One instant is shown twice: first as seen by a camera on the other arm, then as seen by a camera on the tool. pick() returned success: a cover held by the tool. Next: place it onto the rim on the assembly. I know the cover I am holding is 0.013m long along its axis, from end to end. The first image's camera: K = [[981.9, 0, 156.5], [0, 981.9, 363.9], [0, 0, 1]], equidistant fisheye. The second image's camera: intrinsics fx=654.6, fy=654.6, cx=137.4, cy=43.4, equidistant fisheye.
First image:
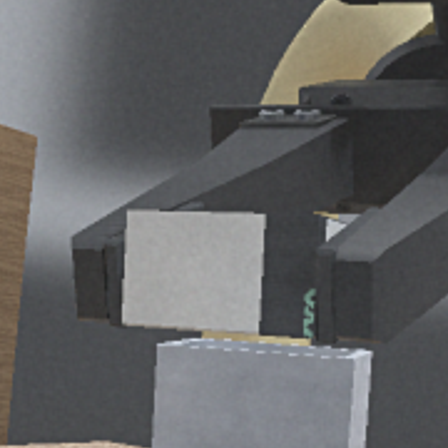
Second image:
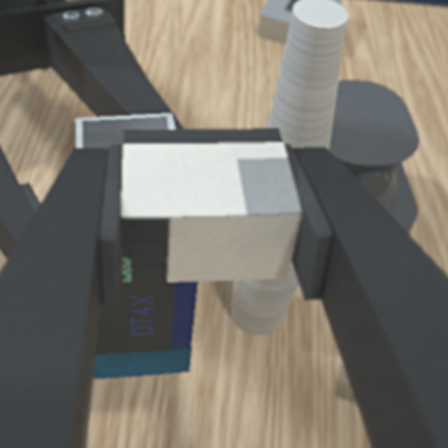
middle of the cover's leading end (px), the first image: (239, 329)
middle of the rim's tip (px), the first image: (269, 347)
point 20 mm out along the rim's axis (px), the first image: (280, 126)
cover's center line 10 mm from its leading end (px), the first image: (244, 243)
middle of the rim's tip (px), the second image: (126, 137)
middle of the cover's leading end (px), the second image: (201, 236)
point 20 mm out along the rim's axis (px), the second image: (125, 35)
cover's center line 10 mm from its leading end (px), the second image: (206, 185)
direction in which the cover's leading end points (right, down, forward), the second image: [0.00, 0.86, 0.51]
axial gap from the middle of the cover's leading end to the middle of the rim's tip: 0 mm
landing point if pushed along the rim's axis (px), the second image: (201, 237)
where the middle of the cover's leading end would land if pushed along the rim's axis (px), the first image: (239, 331)

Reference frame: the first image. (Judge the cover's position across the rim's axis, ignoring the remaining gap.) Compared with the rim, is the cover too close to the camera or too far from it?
Too far

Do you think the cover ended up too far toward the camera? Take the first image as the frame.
No

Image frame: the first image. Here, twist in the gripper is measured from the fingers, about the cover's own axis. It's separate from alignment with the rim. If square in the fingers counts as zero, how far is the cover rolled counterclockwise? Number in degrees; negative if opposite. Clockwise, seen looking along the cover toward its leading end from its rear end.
1

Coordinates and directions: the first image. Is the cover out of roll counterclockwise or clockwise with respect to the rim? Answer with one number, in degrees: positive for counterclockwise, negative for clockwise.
-5
